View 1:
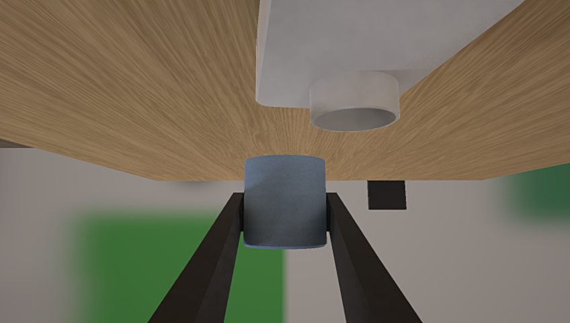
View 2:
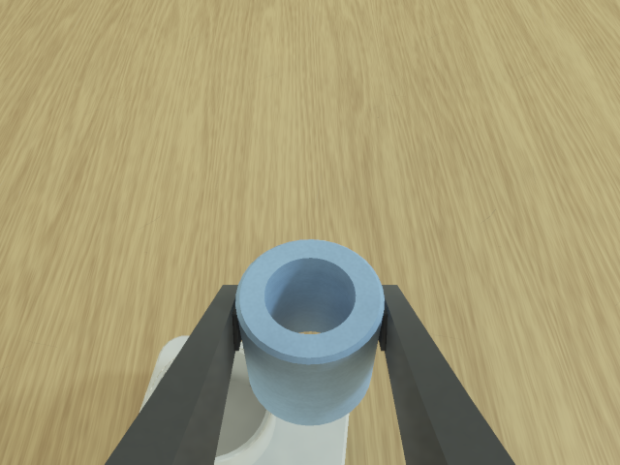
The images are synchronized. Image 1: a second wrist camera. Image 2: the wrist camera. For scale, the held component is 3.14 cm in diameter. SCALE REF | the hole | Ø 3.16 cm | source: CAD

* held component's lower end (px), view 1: (285, 162)
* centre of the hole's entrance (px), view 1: (353, 121)
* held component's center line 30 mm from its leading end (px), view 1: (285, 240)
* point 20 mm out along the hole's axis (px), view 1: (355, 171)
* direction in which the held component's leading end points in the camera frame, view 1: [0.00, -0.99, 0.17]
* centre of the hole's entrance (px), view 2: (210, 399)
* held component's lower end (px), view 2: (309, 364)
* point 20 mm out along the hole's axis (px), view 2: (199, 364)
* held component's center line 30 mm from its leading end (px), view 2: (309, 298)
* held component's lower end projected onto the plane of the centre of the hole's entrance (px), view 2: (309, 391)
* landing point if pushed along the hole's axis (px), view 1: (285, 122)
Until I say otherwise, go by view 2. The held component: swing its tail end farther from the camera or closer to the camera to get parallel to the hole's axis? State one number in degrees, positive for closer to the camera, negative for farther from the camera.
0.0
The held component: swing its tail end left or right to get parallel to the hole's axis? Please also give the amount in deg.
0.0°
